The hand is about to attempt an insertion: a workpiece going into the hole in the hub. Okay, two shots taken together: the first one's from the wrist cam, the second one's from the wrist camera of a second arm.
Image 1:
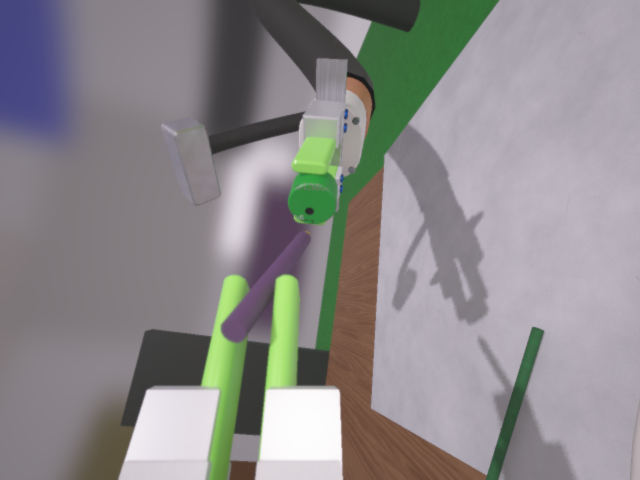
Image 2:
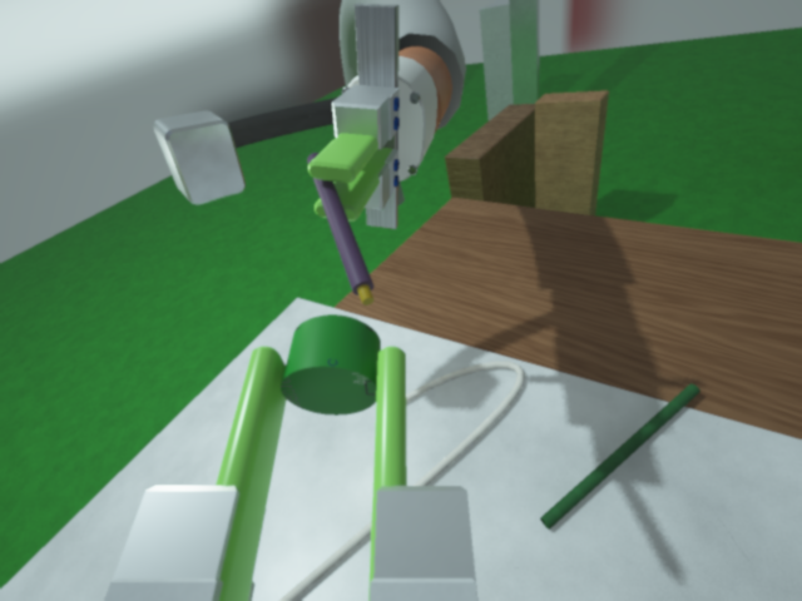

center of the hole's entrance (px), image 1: (309, 211)
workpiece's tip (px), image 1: (306, 234)
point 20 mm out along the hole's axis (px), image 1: (304, 236)
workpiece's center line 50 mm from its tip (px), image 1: (268, 285)
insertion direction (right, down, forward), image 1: [0.08, -0.64, 0.77]
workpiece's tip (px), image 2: (368, 301)
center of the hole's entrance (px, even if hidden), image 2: (350, 338)
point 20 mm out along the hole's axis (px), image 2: (356, 286)
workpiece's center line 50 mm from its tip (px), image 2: (329, 197)
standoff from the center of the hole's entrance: 13.7 mm
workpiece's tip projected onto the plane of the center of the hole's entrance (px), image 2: (365, 338)
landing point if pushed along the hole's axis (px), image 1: (309, 218)
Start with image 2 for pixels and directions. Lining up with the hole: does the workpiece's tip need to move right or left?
left
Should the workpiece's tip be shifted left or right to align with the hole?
left
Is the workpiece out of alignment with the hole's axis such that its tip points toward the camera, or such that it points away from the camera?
away
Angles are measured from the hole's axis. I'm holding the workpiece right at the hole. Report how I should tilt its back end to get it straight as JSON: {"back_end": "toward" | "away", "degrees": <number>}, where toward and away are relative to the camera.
{"back_end": "away", "degrees": 5}
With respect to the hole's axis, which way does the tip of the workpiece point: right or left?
right
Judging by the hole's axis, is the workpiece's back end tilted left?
yes
